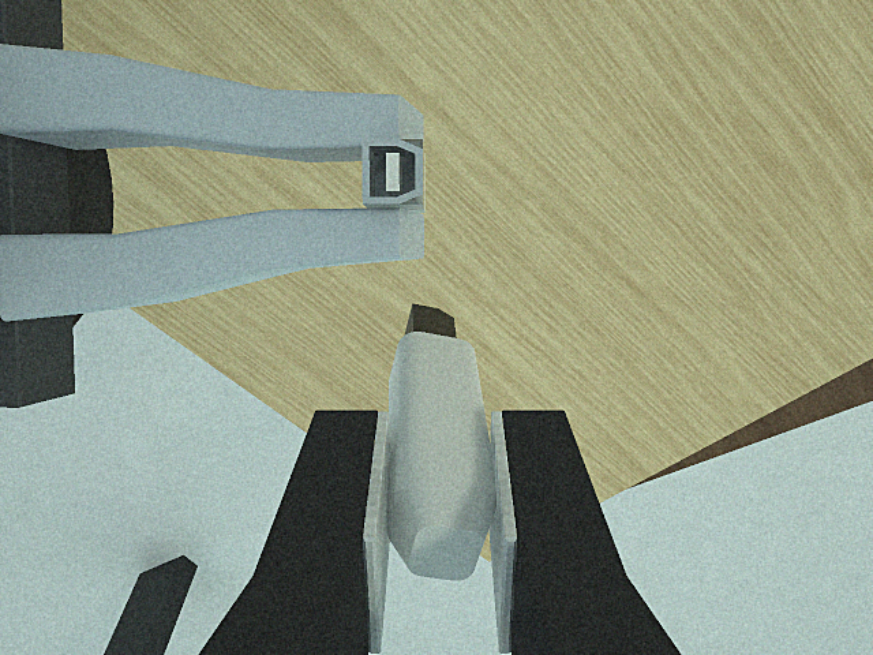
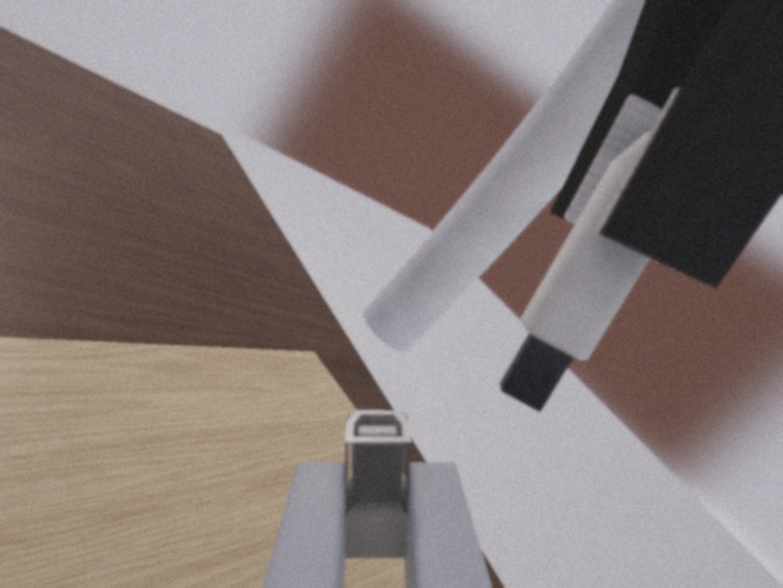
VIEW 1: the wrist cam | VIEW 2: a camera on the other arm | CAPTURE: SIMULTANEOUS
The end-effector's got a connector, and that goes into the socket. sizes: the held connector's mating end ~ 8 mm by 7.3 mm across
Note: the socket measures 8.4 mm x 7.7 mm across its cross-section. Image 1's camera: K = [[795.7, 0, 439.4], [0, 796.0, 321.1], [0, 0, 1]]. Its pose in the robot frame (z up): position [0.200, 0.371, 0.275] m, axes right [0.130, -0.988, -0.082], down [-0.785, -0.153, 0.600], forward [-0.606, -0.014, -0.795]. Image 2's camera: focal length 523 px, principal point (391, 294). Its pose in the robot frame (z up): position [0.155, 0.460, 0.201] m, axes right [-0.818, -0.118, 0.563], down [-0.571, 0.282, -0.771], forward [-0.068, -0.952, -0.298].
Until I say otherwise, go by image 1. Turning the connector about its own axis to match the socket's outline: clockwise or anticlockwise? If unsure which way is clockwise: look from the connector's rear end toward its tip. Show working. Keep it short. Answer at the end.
Across its tip, its midline runs from (407, 323) to (449, 331)
Matched to the socket, that would run from (406, 327) to (450, 327)
So it's rolled about 13° clockwise
=> anticlockwise

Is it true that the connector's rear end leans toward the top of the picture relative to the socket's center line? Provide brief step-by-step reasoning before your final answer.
Tip at (428, 327)
50 mm back along its center line: (445, 552)
If it were straight, that would be at (422, 367)
The difference has a component of 196.6 px toward the bottom of the picture
At about 9.15 px/mm, that's 196.6 / 9.15 = 21.5 mm
Its rear end leans asin(21.5 / 50) = 25° that way, so its tip points toward the top of the picture
=> no

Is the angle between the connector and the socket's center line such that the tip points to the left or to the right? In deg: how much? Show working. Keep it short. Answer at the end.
Tip at (428, 327)
50 mm back along its center line: (445, 552)
If it were straight, that would be at (422, 367)
The difference has a component of 22.0 px to the right
At about 9.3 px/mm, that's 22.0 / 9.3 = 2.4 mm
Its rear end leans asin(2.4 / 50) = 3° that way, so its tip points to the left
=> left, 3°

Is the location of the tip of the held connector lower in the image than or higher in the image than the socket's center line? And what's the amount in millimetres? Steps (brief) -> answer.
Tip at (428, 327), socket at (392, 171)
Gap along the axis ≈ 2.7 mm
Pushed straight in, it lands at (428, 326)
Its miss has a component of 154.6 px toward the bottom of the picture
Scale that way ≈ 5.97 px/mm
Offset = 154.6 / 5.97 = 25.9 mm
=> lower, 25.9 mm

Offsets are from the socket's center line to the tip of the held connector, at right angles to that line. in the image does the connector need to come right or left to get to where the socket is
left

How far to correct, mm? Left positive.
6.0 mm
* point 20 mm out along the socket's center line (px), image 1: (384, 155)
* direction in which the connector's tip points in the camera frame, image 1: [-0.05, -0.50, 0.87]
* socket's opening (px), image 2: (377, 425)
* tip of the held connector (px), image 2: (518, 395)
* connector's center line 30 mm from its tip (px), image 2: (604, 251)
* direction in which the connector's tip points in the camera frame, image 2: [-0.45, 0.87, 0.20]
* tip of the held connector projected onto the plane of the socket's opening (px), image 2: (516, 409)

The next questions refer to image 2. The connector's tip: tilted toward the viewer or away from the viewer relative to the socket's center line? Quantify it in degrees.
toward, 8°

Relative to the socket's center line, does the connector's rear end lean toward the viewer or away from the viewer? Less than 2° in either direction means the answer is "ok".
away
